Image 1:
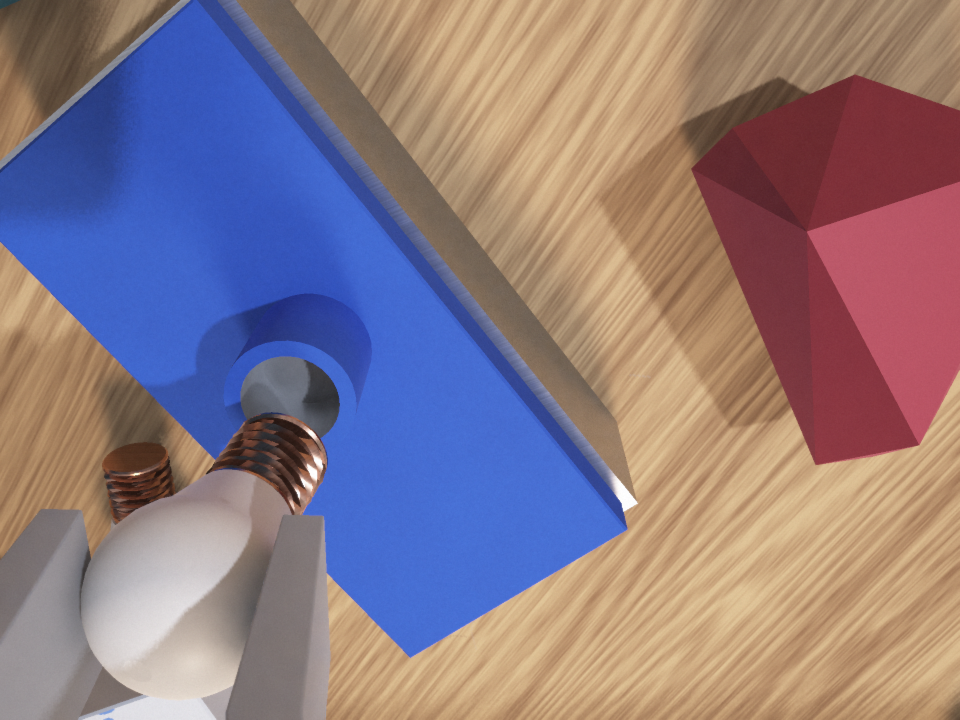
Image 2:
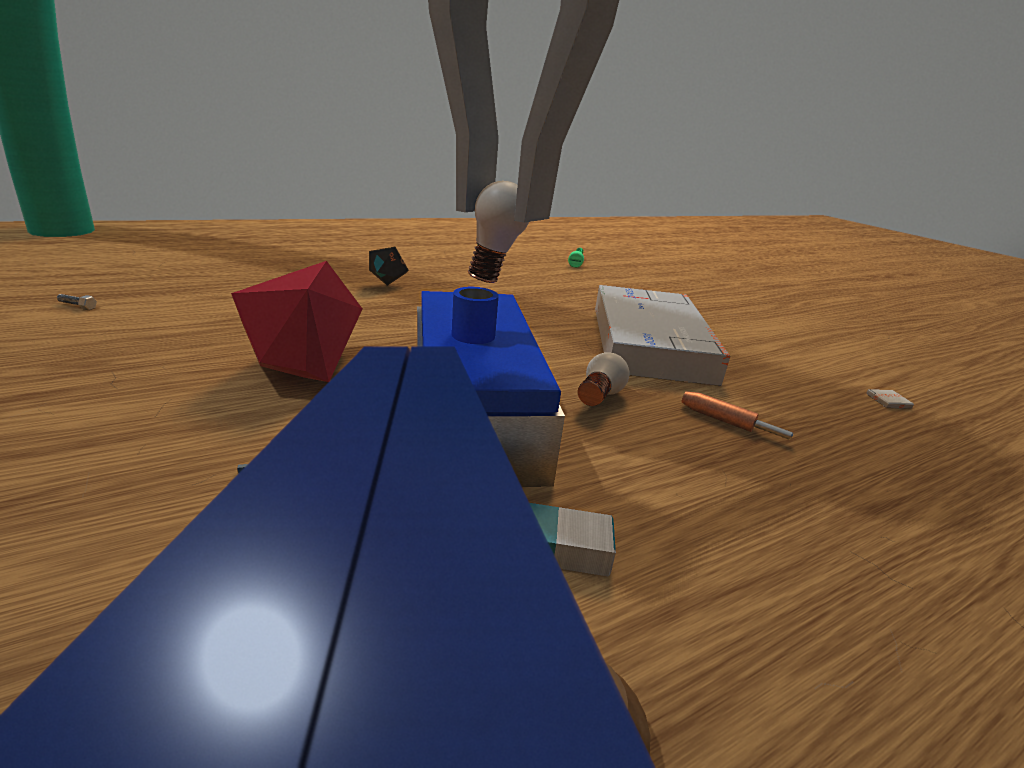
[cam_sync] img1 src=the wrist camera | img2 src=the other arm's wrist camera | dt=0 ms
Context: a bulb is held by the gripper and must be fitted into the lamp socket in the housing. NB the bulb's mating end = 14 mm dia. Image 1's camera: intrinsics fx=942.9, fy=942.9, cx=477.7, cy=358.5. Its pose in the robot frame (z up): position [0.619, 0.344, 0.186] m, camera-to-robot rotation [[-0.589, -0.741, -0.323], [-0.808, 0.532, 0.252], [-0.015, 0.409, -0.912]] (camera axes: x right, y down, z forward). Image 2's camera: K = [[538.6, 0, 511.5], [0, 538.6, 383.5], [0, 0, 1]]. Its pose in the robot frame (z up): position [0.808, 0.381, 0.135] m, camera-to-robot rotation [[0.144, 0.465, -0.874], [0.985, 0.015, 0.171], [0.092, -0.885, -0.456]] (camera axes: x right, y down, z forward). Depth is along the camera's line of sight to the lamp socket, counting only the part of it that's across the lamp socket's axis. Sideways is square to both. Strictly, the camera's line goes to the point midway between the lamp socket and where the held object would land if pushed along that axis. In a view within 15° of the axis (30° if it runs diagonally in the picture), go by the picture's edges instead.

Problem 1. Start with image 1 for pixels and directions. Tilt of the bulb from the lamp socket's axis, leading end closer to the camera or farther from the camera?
Closer
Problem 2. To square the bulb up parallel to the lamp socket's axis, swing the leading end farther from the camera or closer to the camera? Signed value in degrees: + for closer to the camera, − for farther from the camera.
-11
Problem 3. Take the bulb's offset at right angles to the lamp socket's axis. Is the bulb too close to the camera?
No.
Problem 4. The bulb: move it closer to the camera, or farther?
Closer
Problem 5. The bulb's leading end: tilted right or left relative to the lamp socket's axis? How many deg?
Right, 8 degrees
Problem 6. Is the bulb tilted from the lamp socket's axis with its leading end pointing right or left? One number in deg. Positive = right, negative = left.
8
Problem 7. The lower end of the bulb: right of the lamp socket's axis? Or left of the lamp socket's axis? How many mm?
Right, 2 mm
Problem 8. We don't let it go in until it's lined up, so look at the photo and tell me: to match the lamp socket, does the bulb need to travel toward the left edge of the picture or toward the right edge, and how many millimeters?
Toward the left edge, 2 mm
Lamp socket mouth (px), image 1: [290, 401]
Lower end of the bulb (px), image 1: [284, 450]
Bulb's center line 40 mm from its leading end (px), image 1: [139, 668]
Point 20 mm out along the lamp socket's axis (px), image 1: [259, 472]
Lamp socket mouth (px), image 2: [476, 293]
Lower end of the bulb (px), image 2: [482, 276]
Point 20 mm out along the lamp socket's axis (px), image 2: [479, 247]
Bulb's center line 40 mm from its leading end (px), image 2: [511, 183]
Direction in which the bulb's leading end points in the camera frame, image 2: [-0.32, 0.85, 0.43]
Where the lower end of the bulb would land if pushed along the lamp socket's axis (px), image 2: [481, 291]
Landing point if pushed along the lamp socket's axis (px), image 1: [292, 428]
